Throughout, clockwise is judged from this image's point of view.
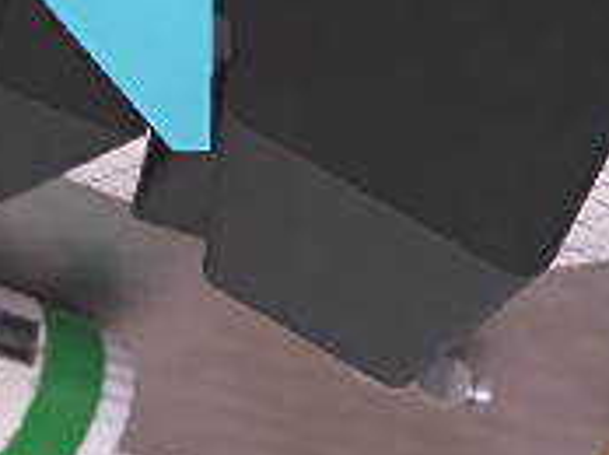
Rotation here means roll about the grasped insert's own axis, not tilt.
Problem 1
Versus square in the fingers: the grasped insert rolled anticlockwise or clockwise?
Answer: Clockwise
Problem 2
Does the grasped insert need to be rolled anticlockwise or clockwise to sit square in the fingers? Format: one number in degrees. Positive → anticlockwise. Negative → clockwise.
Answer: +30
